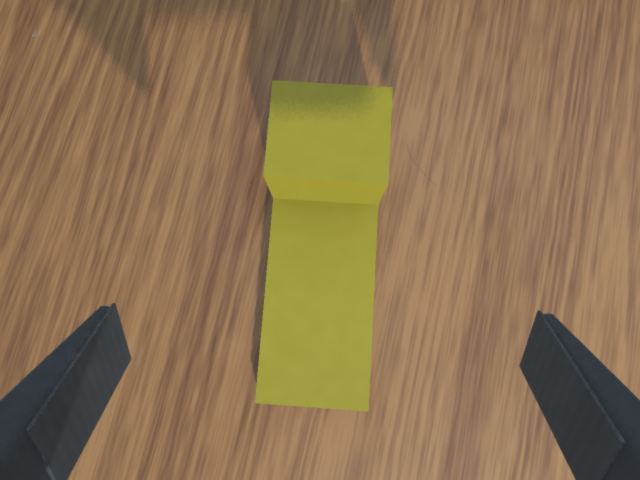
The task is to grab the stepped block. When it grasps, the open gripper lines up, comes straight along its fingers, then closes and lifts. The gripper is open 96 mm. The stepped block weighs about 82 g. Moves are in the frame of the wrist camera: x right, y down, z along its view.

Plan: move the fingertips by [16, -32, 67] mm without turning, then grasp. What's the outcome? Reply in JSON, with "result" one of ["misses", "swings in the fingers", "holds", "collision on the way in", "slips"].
{"result": "holds"}
